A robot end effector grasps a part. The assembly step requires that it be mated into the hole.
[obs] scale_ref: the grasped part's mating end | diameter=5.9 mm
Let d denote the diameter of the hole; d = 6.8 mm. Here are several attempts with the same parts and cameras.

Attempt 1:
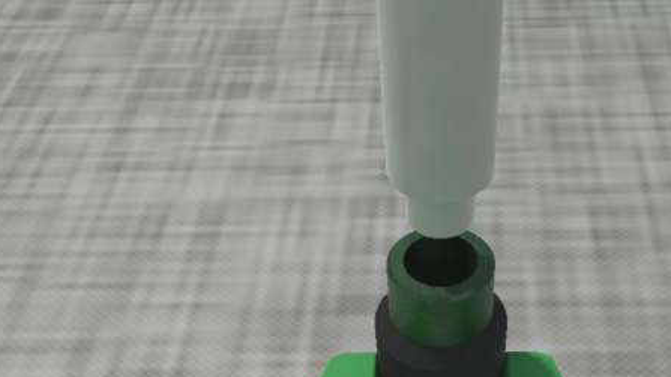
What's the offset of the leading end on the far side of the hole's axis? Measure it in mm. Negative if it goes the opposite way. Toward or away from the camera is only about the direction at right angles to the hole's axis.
0.0

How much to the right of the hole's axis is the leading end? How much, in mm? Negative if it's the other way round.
0.0
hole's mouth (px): (440, 259)
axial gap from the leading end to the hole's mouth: 5.2 mm

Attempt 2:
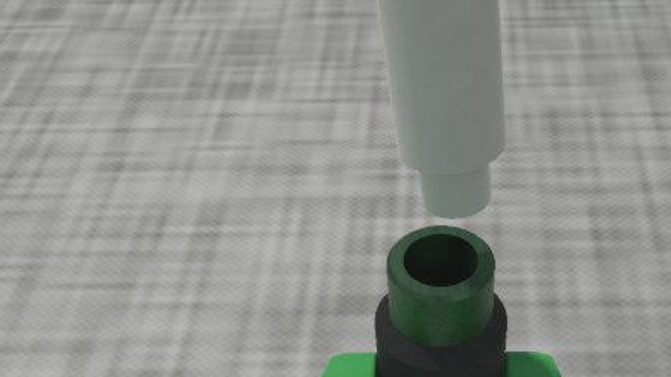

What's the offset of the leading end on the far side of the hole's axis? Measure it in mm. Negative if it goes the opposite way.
0.7

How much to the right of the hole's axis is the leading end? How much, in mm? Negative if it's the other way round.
1.4
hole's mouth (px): (440, 259)
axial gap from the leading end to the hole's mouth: 6.2 mm

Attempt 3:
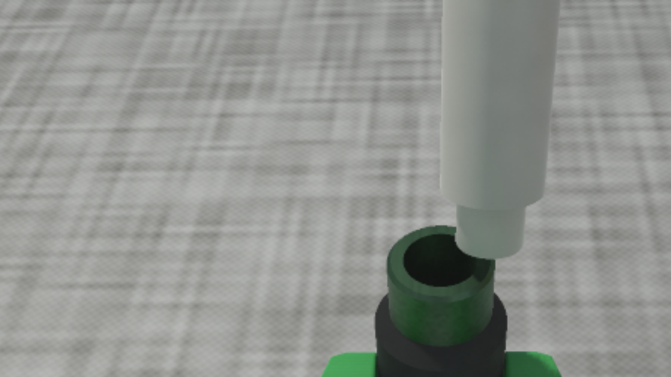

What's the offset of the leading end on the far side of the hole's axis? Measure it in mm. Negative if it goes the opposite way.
-0.3

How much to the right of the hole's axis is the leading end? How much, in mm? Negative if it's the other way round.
4.3
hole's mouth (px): (440, 259)
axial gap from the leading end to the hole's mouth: 2.2 mm

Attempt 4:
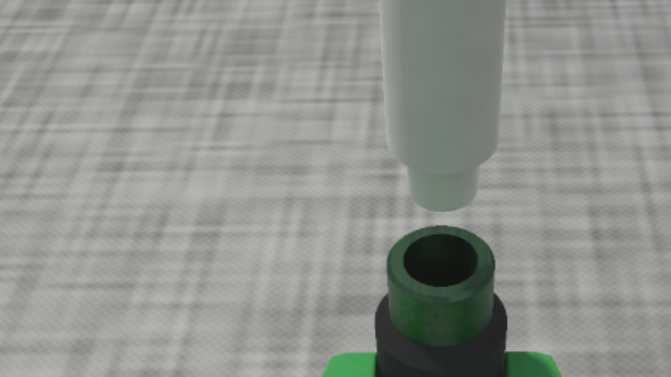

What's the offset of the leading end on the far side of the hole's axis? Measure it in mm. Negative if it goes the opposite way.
0.0

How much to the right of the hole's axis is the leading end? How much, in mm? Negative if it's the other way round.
0.2
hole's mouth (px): (440, 259)
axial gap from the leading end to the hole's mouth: 8.0 mm

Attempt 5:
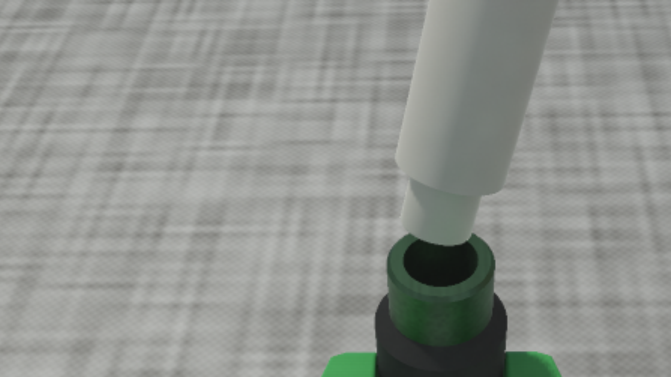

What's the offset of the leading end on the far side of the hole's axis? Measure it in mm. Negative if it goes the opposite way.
-3.8

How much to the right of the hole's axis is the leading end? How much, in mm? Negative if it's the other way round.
-0.4
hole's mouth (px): (440, 259)
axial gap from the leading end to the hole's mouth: 7.2 mm

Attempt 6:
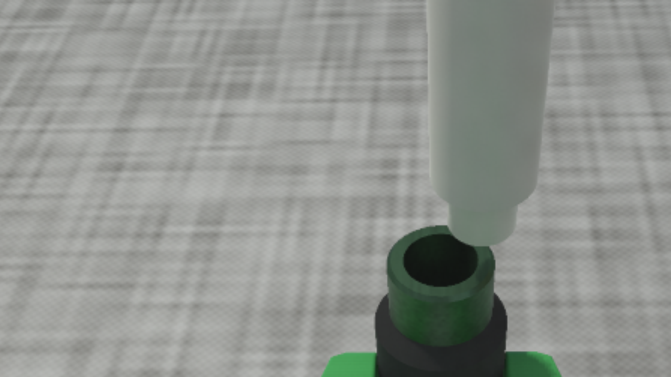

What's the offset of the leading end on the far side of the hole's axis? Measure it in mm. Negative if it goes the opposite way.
-0.2

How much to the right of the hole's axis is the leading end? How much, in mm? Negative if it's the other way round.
3.5
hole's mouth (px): (440, 259)
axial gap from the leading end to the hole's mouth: 4.5 mm

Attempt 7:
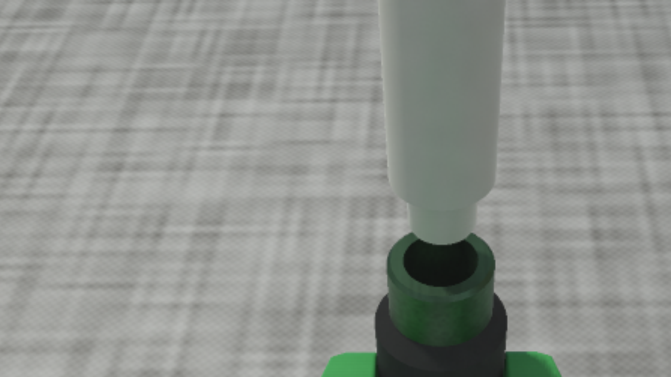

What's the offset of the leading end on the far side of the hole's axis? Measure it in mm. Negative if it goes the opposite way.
0.0

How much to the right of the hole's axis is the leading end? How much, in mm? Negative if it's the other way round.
0.1
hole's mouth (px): (440, 259)
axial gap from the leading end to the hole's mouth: 4.4 mm

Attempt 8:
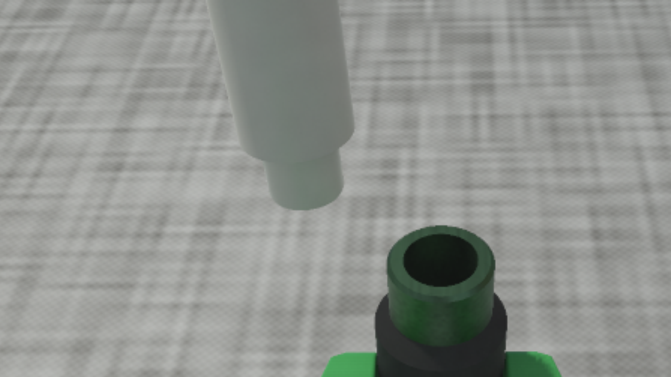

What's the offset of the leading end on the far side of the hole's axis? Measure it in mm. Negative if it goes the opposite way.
-2.3

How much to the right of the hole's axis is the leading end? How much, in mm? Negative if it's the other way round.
-10.7
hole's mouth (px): (440, 259)
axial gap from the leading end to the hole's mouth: 10.7 mm
